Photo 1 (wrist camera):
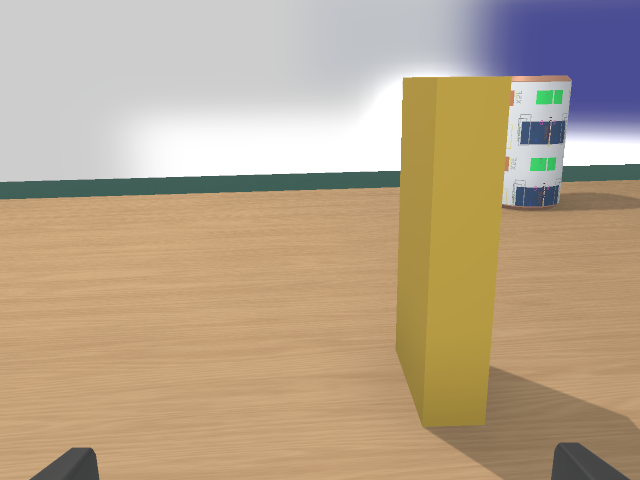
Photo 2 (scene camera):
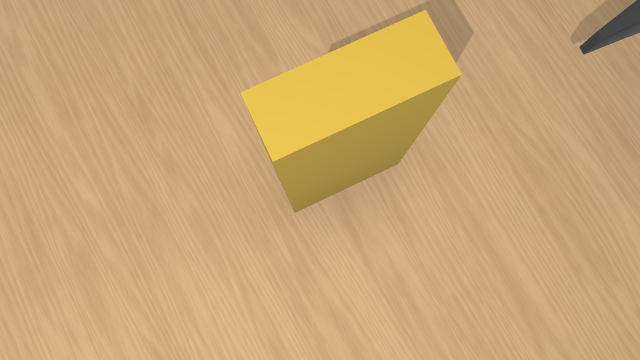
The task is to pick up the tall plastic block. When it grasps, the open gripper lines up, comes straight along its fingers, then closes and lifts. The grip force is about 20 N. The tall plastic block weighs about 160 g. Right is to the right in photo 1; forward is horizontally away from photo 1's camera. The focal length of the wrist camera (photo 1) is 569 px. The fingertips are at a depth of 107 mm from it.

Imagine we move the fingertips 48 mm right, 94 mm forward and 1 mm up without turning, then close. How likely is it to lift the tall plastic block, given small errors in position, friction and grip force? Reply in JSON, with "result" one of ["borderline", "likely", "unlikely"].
{"result": "borderline"}

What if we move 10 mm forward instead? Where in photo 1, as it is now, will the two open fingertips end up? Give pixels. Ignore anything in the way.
[117, 447] and [532, 443]
